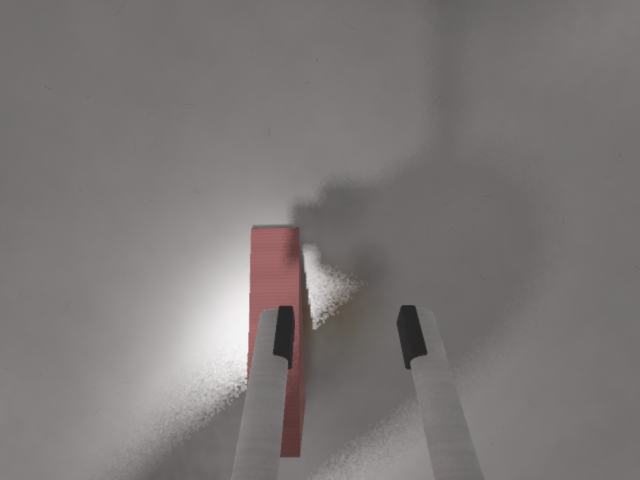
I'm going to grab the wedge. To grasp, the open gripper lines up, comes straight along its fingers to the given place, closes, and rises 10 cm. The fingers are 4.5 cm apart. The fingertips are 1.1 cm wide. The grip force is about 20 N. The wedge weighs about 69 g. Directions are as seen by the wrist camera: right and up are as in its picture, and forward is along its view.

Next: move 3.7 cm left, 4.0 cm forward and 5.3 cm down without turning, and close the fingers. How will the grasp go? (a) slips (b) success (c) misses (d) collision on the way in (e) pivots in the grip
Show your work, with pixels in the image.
Open fingertips: (235, 391) and (314, 391)
Their height above the table: 2.5 cm
Way in: clear.
The fingers overlap it by 2.4 cm from their tips.
Width at the pads: 2.7 cm
Once gripped, the pads press on it head-on.
Weight: about 69 g
Center of mass: (277, 355)
The pads can hold that.
Answer: b

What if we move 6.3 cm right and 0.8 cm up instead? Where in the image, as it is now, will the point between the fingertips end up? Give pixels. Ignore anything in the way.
(490, 295)

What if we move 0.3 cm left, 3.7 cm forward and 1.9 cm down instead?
(335, 331)

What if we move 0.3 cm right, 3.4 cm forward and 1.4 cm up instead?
(345, 273)

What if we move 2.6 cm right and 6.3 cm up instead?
(405, 169)

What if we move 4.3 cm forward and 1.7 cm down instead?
(339, 326)
